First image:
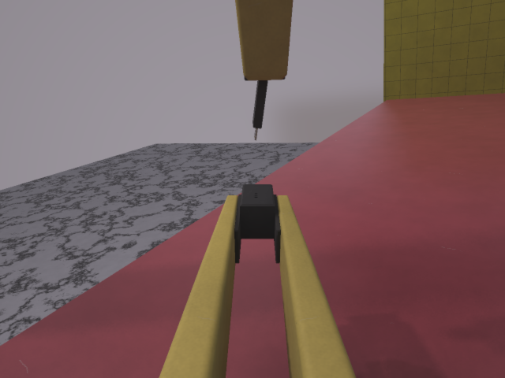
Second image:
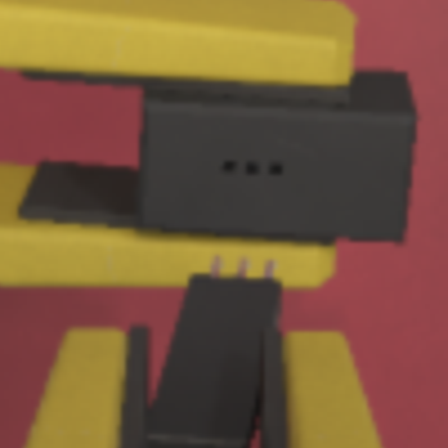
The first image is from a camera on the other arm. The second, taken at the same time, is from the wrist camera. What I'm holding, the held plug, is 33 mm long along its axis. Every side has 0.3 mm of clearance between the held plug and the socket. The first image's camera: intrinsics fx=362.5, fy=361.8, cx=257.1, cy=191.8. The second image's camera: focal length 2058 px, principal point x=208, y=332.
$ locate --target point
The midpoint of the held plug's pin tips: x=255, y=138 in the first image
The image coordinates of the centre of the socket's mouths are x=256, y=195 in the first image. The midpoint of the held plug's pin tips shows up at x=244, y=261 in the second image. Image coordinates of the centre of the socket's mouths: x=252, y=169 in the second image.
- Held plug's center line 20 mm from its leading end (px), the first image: x=261, y=90
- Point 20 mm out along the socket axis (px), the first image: x=256, y=151
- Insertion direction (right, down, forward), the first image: [0.00, 0.95, 0.32]
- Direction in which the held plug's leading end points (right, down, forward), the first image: [-0.12, 0.89, 0.44]
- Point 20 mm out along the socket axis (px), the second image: x=255, y=240
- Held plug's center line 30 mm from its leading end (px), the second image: x=198, y=439
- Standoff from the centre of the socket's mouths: 26.1 mm
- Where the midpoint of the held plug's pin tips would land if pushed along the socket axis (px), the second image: x=241, y=165
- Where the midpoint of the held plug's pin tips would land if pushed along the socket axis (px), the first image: x=255, y=196
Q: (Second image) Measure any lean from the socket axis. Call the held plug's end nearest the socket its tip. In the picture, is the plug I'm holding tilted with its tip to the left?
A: No
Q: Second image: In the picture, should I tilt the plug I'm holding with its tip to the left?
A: Yes
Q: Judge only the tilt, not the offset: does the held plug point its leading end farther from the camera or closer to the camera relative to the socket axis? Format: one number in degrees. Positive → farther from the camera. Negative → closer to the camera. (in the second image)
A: -6.5
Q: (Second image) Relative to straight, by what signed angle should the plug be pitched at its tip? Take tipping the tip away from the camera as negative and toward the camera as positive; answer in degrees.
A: -6.5°
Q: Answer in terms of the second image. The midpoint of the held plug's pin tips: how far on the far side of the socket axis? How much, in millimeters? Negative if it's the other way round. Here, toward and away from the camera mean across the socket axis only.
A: -0.4
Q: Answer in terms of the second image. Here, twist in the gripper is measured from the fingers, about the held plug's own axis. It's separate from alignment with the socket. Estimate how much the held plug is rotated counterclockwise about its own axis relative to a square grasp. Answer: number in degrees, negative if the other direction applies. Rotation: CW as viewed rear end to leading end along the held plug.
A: 0.8
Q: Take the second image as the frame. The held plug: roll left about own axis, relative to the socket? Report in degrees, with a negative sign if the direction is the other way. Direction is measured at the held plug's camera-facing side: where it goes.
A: 2.8
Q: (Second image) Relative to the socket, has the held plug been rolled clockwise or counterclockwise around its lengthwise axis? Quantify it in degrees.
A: Counterclockwise, 2.8°
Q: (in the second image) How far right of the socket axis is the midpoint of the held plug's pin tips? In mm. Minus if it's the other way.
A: -1.1
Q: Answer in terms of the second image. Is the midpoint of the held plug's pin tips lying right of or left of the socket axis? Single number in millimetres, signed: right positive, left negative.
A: -1.1
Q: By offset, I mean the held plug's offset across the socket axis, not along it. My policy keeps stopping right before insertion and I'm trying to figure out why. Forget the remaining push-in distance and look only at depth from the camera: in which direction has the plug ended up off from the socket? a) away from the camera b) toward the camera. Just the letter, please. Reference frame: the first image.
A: b
